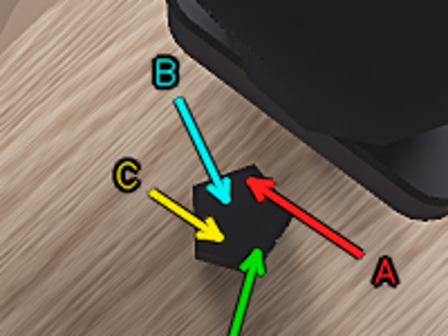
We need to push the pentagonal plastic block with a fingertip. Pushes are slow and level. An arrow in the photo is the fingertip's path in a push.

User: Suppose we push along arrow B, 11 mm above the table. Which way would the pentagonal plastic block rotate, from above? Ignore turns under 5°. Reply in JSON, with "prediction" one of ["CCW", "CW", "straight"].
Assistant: {"prediction": "straight"}
